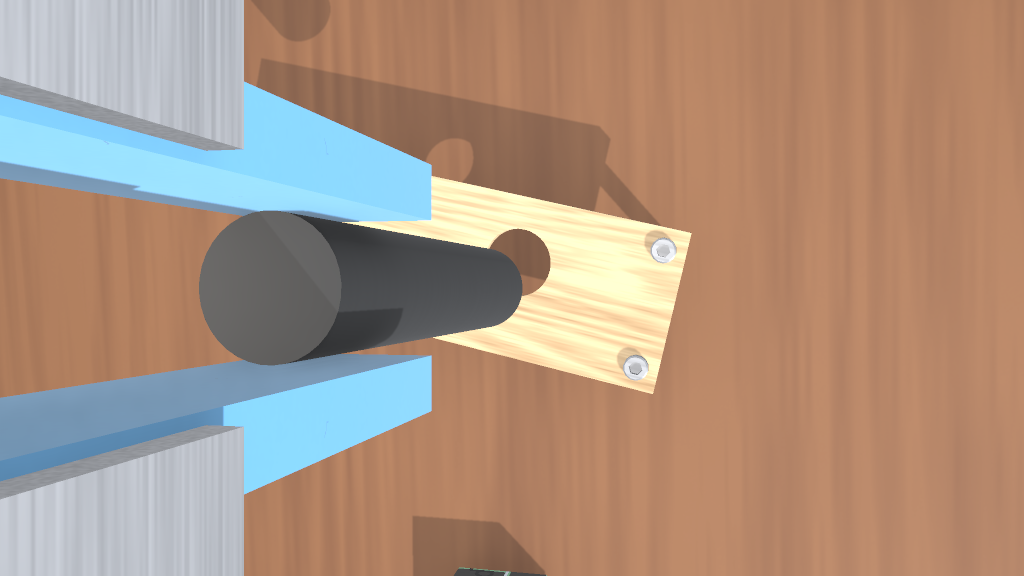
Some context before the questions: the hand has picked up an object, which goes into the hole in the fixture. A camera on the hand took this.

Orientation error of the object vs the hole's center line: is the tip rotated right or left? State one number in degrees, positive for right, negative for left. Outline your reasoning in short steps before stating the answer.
Tip at (483, 287)
50 mm back along its center line: (405, 287)
If it were straight, that would be at (407, 313)
The difference has a component of 1.7 px left
At about 6.06 px/mm, that's 1.7 / 6.06 = 0.3 mm
Its back end leans asin(0.3 / 50) = 0° that way
So: 0
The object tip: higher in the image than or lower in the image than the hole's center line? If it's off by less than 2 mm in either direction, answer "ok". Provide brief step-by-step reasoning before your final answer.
Tip at (483, 287), hole at (517, 262)
Gap along the axis ≈ 35.6 mm
Pushed straight in, it lands at (518, 276)
Its miss has a component of 14.0 px toward the bottom of the picture
Scale that way ≈ 3.98 px/mm
Offset = 14.0 / 3.98 = 3.5 mm
So: lower
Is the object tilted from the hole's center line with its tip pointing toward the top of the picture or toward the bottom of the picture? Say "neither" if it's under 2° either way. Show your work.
Tip at (483, 287)
50 mm back along its center line: (405, 287)
If it were straight, that would be at (407, 313)
The difference has a component of 25.2 px toward the top of the picture
At about 6.34 px/mm, that's 25.2 / 6.34 = 4.0 mm
Its back end leans asin(4.0 / 50) = 5° that way, so its tip points toward the bottom of the picture
So: down
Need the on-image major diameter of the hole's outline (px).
68 px
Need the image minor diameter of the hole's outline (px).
66 px
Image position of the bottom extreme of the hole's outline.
(517, 296)
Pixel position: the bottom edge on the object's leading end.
(483, 327)
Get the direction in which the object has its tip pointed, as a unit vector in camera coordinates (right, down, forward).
[0.22, 0.00, 0.98]
